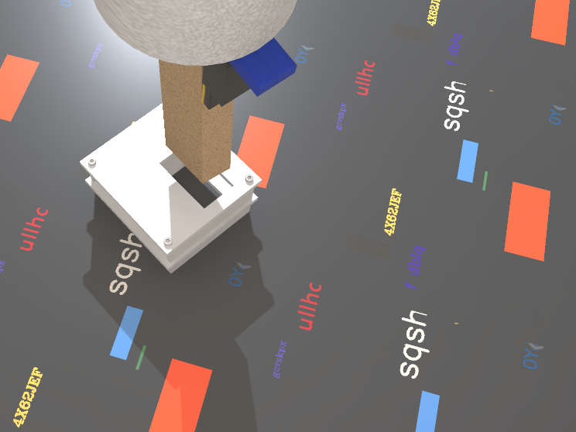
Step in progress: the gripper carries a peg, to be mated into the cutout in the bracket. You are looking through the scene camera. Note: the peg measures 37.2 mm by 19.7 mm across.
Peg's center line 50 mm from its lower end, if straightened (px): (199, 100)
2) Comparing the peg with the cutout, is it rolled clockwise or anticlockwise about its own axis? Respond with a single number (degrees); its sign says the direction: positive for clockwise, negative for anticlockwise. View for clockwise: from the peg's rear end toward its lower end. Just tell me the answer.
5.6
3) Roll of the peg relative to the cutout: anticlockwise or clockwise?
Clockwise
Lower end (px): (197, 156)
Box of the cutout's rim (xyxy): [158, 141, 233, 208]
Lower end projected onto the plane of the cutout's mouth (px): (197, 169)
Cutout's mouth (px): (196, 174)
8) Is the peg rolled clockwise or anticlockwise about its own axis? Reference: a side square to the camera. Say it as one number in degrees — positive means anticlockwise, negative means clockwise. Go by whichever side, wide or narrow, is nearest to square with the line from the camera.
34.9
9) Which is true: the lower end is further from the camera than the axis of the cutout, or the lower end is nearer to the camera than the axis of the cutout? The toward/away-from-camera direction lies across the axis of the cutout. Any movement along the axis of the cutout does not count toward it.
Further
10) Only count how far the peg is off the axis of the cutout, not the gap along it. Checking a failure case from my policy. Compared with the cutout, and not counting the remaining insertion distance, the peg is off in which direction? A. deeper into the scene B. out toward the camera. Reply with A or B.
A
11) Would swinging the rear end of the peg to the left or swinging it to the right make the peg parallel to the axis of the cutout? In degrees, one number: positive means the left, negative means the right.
-2.1
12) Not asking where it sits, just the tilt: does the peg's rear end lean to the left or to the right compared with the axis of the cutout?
Left
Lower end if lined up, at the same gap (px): (196, 161)
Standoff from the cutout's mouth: 14.2 mm
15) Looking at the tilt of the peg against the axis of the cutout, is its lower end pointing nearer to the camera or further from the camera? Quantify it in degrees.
Nearer, 9.8°
